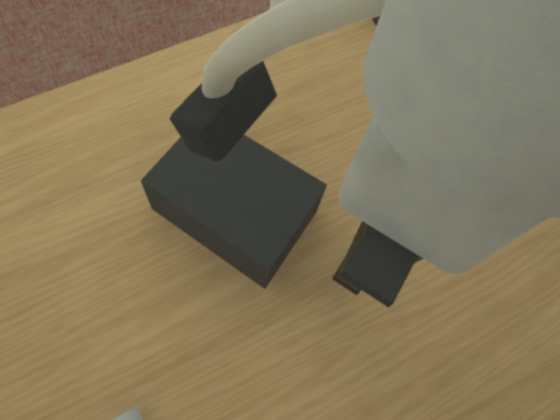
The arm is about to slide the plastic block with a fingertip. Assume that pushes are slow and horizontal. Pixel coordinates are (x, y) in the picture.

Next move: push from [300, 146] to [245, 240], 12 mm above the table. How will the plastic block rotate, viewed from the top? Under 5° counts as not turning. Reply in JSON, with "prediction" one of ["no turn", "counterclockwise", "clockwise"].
{"prediction": "clockwise"}
